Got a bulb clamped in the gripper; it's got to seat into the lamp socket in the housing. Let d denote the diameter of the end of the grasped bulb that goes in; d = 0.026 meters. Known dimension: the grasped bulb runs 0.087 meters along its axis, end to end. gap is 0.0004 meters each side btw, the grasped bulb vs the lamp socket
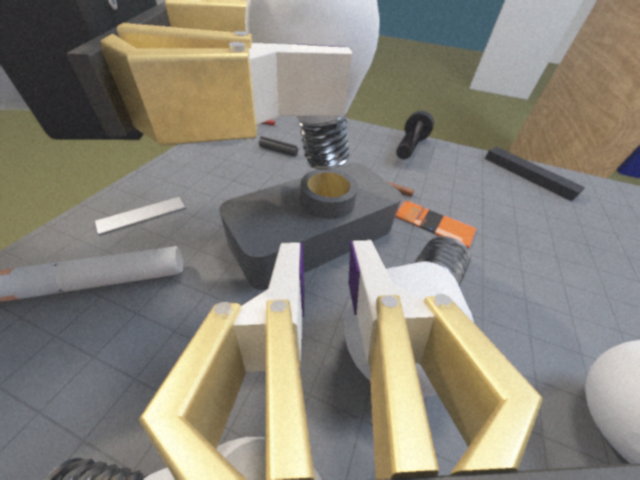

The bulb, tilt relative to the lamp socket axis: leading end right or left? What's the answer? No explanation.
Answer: Right
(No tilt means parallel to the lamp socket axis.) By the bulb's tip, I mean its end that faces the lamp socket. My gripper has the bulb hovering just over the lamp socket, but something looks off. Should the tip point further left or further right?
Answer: Further left.
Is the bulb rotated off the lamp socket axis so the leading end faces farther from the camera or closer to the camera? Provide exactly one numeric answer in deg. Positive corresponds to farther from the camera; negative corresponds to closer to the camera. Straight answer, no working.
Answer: -1
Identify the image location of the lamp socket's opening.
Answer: [329, 184]
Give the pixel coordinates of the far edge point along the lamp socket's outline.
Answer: [330, 172]
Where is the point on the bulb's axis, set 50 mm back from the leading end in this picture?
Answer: [315, 58]
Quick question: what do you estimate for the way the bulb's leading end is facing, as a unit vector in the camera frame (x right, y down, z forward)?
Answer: [0.12, 0.70, 0.70]
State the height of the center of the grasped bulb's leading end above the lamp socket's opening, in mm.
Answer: 17.5 mm
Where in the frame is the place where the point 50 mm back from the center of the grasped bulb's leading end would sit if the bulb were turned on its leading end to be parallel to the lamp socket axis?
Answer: [336, 58]
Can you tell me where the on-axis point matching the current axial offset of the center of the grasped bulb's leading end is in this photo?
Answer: [331, 158]
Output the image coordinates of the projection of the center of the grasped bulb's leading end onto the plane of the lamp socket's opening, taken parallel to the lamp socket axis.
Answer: [324, 184]
